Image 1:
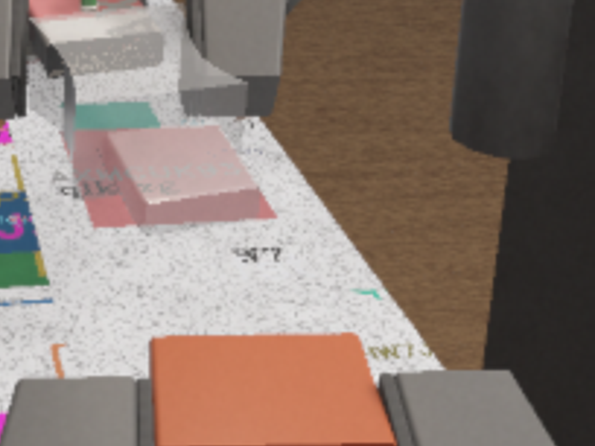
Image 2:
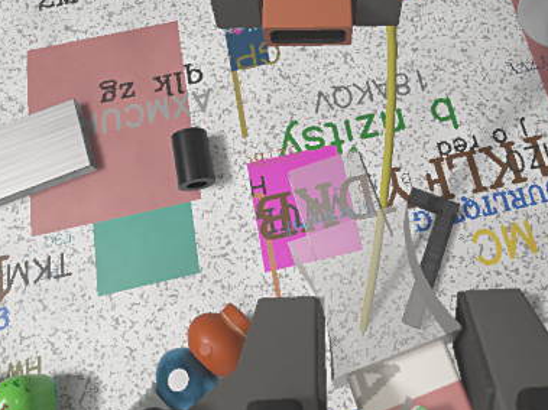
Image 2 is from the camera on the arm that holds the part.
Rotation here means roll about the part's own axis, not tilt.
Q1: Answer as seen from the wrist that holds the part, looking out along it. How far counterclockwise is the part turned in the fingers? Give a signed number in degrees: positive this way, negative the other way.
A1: +3
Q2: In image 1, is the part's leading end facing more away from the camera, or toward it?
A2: toward
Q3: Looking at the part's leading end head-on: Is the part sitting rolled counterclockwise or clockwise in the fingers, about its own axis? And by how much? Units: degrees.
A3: clockwise, 3°
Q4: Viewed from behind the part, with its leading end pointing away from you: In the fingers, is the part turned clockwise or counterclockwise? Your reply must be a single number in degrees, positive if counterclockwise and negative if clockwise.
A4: +3
